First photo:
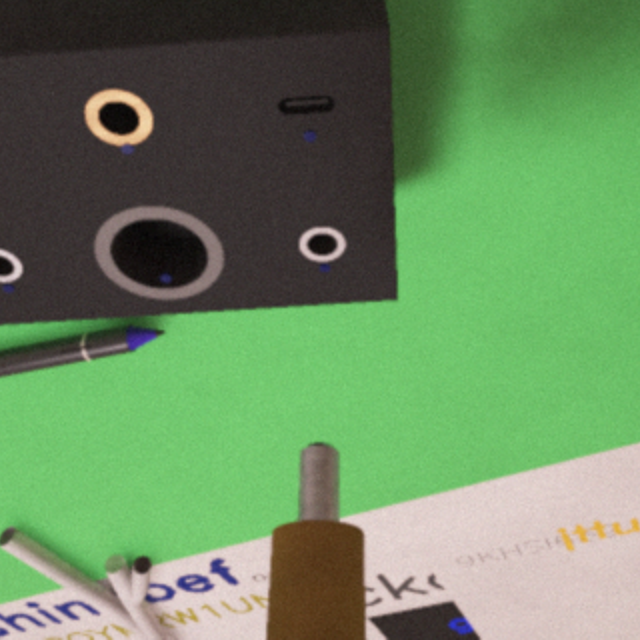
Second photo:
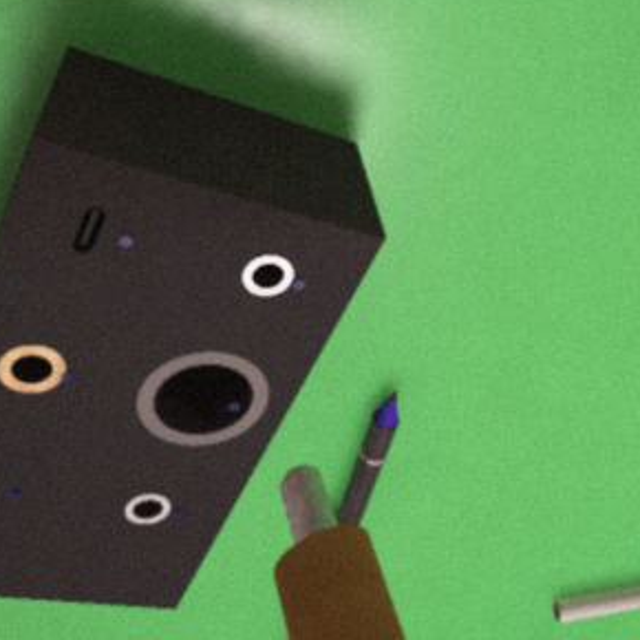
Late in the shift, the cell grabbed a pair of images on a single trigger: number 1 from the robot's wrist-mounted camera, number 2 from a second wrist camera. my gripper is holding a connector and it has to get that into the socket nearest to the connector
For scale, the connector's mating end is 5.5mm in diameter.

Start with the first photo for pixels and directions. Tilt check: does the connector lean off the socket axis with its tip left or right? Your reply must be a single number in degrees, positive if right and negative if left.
1

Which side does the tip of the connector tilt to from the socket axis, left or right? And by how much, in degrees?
right, 1°

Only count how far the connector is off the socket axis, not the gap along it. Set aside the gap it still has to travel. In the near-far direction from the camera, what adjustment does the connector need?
Move it nearer the camera.

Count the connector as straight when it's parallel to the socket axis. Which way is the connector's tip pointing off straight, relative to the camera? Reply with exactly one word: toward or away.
toward

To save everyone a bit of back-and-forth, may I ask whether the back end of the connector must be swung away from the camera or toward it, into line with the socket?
Toward
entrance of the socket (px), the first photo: (322, 244)
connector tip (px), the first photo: (319, 447)
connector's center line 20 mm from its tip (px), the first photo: (316, 614)
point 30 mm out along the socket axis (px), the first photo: (322, 384)
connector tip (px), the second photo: (298, 474)
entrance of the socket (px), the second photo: (268, 275)
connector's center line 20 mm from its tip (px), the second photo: (345, 634)
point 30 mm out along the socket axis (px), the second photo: (280, 414)
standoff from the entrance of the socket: 39.0 mm
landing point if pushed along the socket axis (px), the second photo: (277, 280)
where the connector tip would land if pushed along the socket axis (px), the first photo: (320, 252)
